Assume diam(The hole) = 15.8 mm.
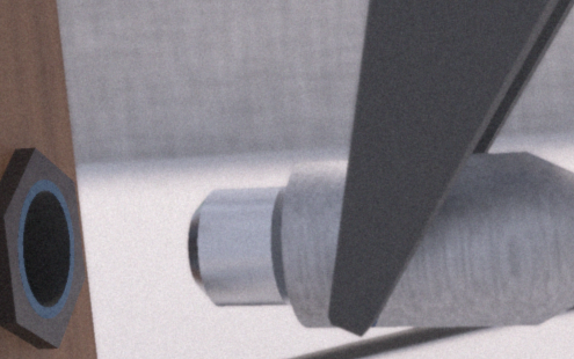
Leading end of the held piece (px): [201, 248]
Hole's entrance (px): [47, 248]
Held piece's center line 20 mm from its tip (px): [352, 243]
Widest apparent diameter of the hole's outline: 117 px
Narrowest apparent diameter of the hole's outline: 47 px
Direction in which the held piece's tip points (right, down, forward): [-0.93, 0.07, 0.37]
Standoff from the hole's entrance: 22.0 mm
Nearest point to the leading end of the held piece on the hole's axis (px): [202, 242]
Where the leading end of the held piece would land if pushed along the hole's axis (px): [45, 254]
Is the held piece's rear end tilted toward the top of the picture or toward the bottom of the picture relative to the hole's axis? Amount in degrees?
0.4° down
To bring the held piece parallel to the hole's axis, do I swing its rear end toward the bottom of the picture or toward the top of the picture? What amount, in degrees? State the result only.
0.4° up
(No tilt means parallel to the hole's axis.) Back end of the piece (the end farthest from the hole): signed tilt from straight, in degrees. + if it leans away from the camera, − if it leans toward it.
-2.1°
